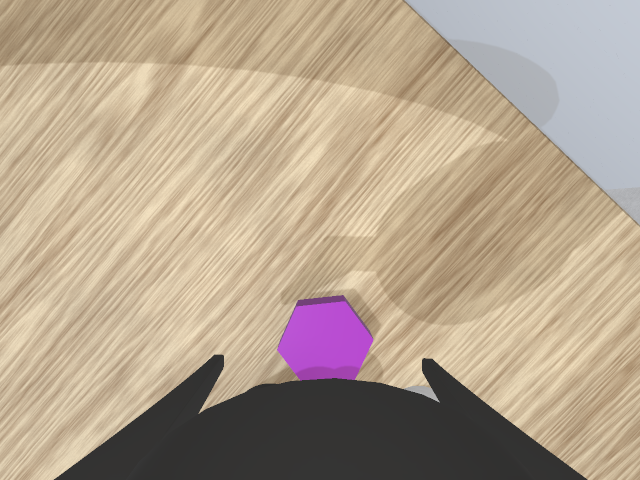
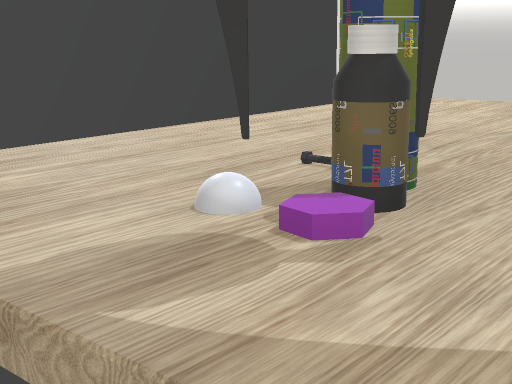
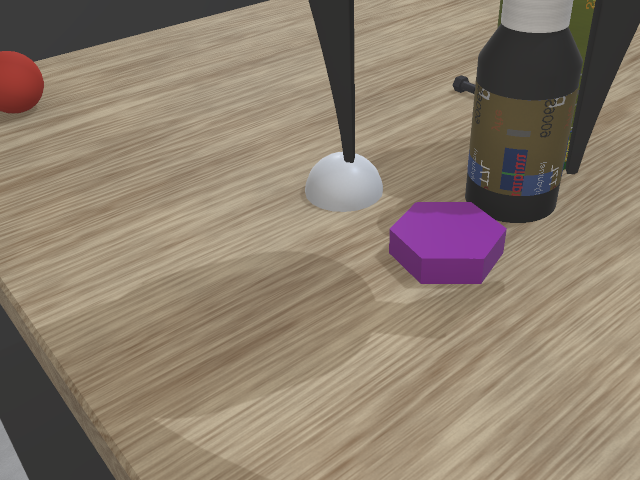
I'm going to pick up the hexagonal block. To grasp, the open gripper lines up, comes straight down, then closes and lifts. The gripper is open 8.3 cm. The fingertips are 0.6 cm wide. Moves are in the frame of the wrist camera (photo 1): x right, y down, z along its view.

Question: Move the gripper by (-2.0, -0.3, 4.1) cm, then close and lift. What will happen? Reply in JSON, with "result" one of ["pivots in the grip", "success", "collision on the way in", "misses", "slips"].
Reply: {"result": "collision on the way in"}

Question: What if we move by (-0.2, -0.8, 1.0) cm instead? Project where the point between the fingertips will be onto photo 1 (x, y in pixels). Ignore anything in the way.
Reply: (317, 338)

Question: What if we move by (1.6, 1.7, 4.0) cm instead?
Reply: (351, 367)

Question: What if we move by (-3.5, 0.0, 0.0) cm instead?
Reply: (239, 362)

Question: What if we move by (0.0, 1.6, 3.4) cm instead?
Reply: (322, 369)
